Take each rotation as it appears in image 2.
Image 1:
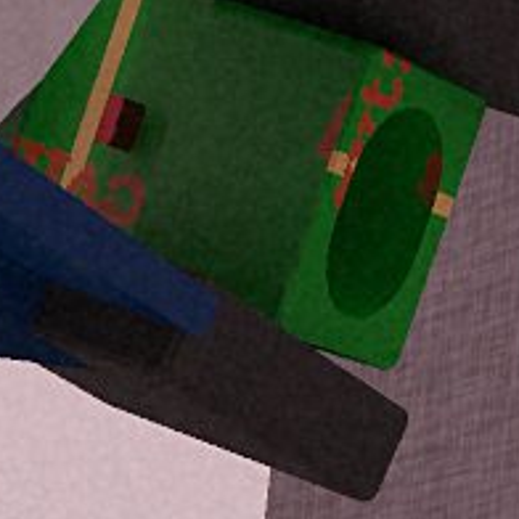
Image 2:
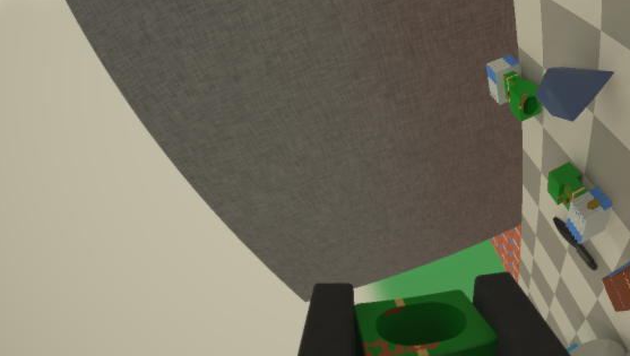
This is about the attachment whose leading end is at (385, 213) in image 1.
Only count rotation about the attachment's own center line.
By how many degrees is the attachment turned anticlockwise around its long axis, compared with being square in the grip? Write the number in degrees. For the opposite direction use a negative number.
+8.7
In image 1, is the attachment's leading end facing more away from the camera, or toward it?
toward
